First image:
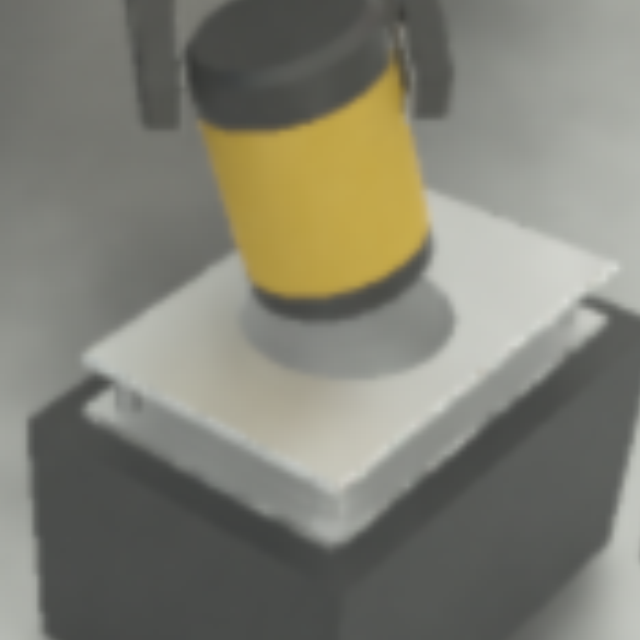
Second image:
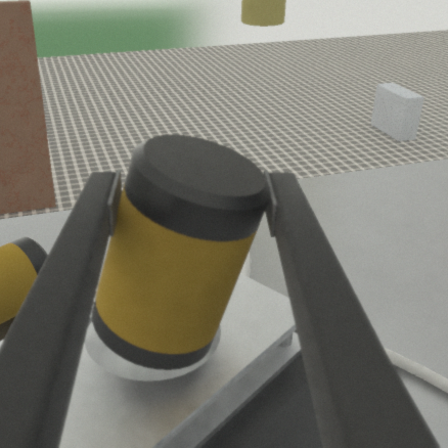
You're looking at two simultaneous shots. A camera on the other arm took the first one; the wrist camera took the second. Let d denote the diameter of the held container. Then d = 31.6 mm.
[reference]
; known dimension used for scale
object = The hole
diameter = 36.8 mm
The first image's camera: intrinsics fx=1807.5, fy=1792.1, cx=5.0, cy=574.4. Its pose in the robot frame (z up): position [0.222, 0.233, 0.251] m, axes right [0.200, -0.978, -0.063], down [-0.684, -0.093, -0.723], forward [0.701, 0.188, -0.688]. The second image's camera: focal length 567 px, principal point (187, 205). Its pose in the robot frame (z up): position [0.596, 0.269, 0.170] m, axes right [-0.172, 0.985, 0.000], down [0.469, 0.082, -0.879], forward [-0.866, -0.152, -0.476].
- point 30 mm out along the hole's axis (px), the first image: (358, 161)
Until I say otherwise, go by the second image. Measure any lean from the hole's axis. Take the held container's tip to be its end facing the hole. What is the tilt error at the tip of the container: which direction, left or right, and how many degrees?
Left, 16°
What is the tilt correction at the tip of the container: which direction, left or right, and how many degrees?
Right, 16°
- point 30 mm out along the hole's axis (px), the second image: (149, 234)
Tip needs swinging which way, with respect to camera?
Toward the camera.
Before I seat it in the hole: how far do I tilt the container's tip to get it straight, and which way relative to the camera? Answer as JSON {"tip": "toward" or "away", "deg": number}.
{"tip": "toward", "deg": 2}
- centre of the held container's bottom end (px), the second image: (151, 328)
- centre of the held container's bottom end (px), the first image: (343, 272)
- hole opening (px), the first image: (345, 314)
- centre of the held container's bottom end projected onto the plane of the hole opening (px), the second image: (151, 343)
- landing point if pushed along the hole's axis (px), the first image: (341, 296)
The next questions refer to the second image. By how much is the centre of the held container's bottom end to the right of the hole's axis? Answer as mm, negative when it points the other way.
-0.4
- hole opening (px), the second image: (152, 329)
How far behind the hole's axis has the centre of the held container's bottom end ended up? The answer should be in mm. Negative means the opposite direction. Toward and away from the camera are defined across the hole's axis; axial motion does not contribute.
-5.4
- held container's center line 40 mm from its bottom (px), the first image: (289, 69)
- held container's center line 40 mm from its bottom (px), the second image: (194, 196)
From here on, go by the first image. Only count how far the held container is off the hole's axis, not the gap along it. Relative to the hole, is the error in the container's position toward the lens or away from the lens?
Away from the lens
